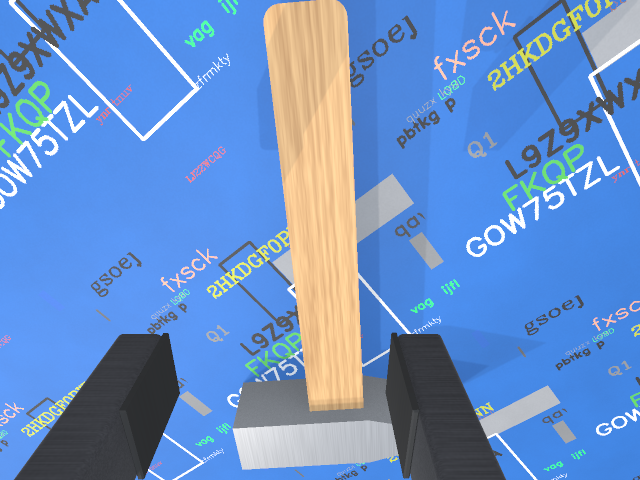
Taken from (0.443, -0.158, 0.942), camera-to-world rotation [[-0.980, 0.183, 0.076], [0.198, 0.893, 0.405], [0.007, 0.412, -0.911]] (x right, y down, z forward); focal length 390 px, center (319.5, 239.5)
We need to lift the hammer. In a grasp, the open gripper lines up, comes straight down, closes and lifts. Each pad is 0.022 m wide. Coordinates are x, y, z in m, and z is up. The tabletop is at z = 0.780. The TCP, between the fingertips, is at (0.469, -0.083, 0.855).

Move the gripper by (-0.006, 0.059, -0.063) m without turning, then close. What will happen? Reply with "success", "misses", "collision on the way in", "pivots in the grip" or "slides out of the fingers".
success
